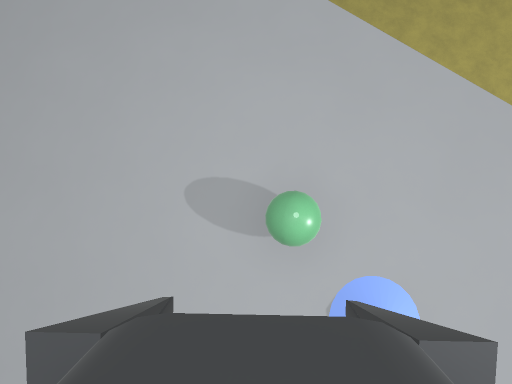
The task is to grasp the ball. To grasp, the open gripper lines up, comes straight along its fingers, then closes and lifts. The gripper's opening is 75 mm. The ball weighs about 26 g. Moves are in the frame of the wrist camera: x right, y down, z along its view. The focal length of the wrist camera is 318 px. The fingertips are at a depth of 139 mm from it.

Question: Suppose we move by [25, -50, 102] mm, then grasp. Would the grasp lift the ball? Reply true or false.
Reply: false

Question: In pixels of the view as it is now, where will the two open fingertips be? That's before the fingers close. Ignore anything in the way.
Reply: [242, 191] and [341, 192]

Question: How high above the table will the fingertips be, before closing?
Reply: 33 mm

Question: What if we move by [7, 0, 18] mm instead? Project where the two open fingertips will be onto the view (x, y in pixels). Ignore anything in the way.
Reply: [197, 291] and [349, 294]
